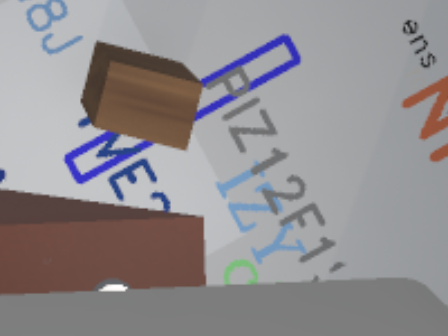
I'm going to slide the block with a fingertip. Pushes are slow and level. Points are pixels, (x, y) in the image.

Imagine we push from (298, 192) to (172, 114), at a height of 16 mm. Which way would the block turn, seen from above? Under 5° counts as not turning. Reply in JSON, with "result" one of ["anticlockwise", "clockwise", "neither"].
{"result": "neither"}
